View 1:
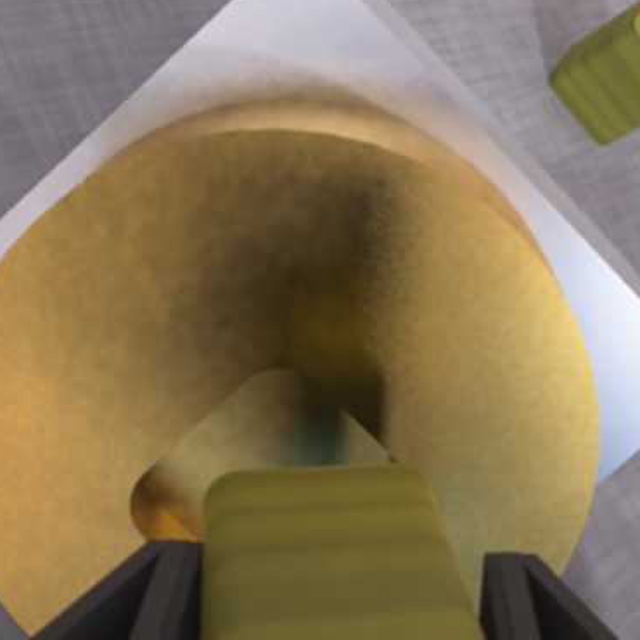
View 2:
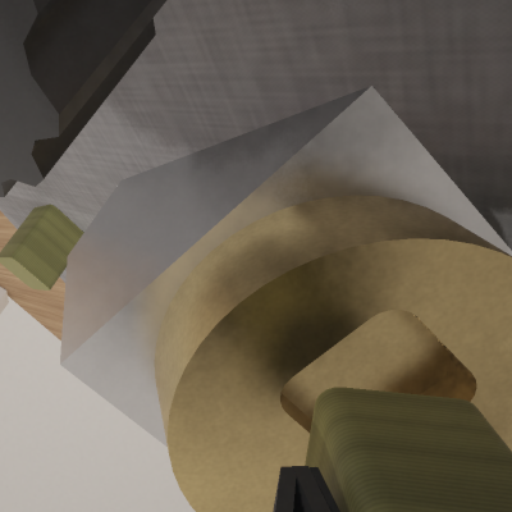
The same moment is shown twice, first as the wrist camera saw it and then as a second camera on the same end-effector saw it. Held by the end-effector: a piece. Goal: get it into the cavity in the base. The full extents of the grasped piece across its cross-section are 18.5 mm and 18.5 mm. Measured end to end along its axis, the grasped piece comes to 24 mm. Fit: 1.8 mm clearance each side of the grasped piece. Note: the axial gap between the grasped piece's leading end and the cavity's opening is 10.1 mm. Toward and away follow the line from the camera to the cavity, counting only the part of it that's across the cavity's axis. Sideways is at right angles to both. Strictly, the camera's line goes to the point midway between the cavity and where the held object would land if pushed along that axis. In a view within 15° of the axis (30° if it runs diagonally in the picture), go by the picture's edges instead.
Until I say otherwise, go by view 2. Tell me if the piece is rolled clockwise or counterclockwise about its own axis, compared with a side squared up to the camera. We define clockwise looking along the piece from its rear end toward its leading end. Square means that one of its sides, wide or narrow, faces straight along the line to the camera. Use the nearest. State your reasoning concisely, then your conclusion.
Across its leading end, its midline runs from (307, 445) to (466, 464)
Square to the camera, that would run from (312, 475) to (464, 432)
So it's rolled about 30° clockwise
=> clockwise

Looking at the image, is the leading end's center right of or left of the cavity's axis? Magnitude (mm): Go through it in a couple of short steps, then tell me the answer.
Leading end at (385, 454), cavity at (377, 393)
Gap along the axis ≈ 10.1 mm
Pushed straight in, it lands at (349, 399)
Its miss has a component of 27.2 px left
Scale that way ≈ 7.28 px/mm
Offset = 27.2 / 7.28 = 3.7 mm
=> left, 3.7 mm

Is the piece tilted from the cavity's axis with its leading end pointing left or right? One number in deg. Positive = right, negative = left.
6

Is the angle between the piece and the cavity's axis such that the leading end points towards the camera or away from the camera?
away
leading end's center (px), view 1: (314, 564)
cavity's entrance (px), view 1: (279, 507)
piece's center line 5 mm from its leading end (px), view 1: (320, 605)
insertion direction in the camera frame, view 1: [-0.05, -0.18, 0.98]
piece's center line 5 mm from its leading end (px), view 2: (400, 485)
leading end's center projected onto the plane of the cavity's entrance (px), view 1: (321, 499)

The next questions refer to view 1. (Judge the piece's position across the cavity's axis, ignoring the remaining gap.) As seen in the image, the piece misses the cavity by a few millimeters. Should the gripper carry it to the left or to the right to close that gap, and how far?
To the left, 3.8 mm

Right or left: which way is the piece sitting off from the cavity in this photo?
right
